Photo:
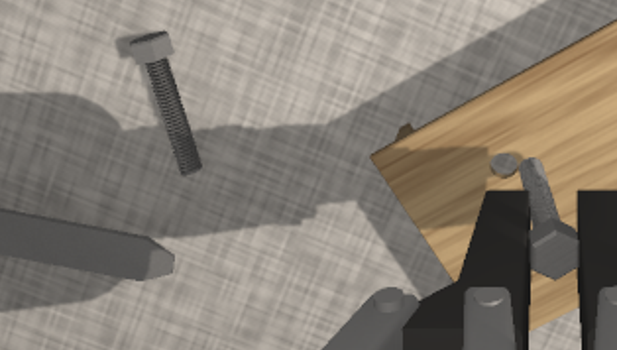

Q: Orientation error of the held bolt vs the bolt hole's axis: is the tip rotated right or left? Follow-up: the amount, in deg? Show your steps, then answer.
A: Tip at [530, 168]
30 mm back along its center line: [549, 234]
If it were straight, that would be at [527, 235]
The difference has a component of 21.4 px right
At about 4.93 px/mm, that's 21.4 / 4.93 = 4.3 mm
Its rear end leans asin(4.3 / 30) = 8° that way, so its tip points left
Answer: 8° left

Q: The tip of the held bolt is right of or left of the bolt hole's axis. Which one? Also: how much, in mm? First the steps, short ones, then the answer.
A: Tip at [530, 168], bolt hole at [503, 165]
Gap along the axis ≈ 5.1 mm
Pushed straight in, it lands at [531, 158]
Its miss has a component of 26.8 px right
Scale that way ≈ 4.1 px/mm
Offset = 26.8 / 4.1 = 6.5 mm
Answer: 6.5 mm right

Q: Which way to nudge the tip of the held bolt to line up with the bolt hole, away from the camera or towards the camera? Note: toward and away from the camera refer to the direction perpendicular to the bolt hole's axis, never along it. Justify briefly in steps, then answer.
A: Tip at [530, 168], bolt hole at [503, 165]
Gap along the axis ≈ 5.1 mm
Pushed straight in, it lands at [531, 158]
Its miss has a component of 9.4 px towards the camera
Scale that way ≈ 3.79 px/mm
Offset = 9.4 / 3.79 = 2.5 mm
Answer: Away

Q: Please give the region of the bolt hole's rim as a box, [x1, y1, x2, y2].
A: [489, 152, 517, 178]

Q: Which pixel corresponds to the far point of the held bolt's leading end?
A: [530, 179]

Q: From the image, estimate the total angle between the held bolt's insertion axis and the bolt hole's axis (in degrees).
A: 8

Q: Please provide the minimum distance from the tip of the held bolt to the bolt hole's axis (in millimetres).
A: 7.0
